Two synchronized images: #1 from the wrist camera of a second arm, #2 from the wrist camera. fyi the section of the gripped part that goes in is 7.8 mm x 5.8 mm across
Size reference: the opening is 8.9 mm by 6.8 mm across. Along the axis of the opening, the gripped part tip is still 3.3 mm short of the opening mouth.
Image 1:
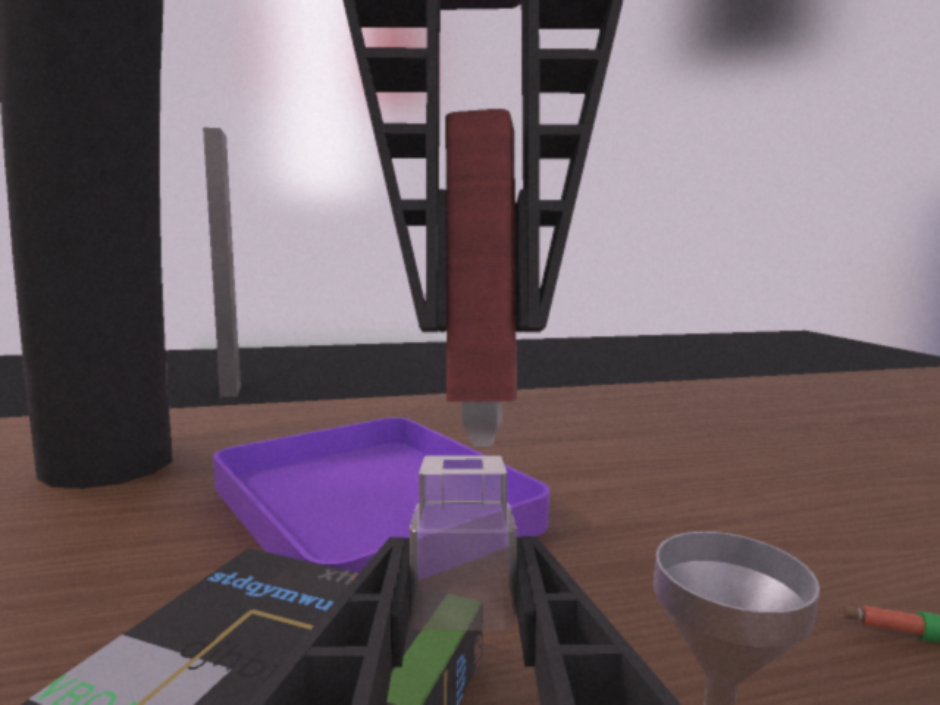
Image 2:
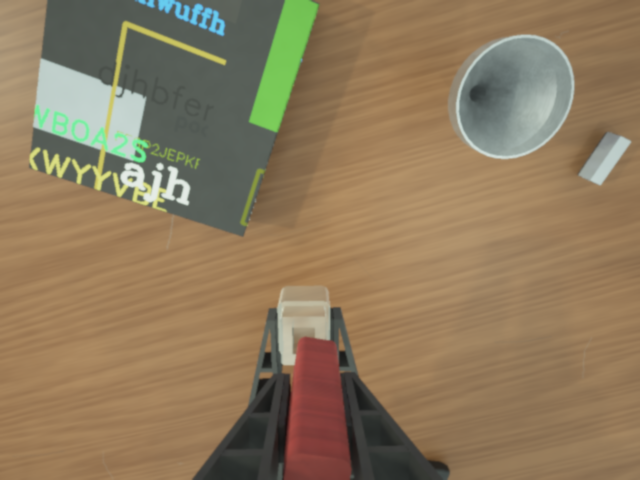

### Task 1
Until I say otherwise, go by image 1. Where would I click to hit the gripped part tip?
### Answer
[483, 445]
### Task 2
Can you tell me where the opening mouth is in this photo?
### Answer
[462, 464]
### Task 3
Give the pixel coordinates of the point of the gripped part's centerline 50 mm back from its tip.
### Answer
[481, 152]
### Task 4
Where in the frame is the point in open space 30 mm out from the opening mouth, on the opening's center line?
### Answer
[462, 286]
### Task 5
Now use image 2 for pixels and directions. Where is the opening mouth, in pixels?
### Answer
[303, 340]
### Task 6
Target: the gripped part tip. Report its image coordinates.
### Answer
[315, 346]
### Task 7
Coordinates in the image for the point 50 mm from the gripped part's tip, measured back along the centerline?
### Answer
[315, 467]
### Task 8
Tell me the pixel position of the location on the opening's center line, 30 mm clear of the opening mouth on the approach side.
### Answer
[300, 399]
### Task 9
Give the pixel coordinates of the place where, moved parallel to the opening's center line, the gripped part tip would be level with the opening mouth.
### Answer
[314, 341]
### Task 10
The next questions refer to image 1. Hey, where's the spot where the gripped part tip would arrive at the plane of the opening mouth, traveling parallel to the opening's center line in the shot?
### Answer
[483, 464]
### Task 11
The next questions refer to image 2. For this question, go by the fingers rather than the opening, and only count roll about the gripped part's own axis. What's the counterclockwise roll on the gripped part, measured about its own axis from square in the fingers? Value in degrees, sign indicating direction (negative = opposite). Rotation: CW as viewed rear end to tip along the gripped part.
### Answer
-10
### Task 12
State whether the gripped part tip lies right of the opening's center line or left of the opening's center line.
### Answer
Right
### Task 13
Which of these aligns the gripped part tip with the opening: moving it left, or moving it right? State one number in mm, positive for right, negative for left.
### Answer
-3
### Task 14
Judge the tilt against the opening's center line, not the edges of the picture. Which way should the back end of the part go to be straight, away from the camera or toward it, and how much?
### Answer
Away from the camera, 2 degrees.
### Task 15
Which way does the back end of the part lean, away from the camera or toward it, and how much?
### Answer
Toward the camera, 2 degrees.
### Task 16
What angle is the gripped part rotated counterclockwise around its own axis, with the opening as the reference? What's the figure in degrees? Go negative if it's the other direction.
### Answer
-10
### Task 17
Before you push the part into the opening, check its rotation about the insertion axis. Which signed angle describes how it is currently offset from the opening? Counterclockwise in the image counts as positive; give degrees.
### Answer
-10°
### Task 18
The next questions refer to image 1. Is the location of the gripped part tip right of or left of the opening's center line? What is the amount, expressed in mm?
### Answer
Right, 3 mm
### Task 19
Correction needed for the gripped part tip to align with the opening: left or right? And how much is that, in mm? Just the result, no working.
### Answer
Left, 3 mm
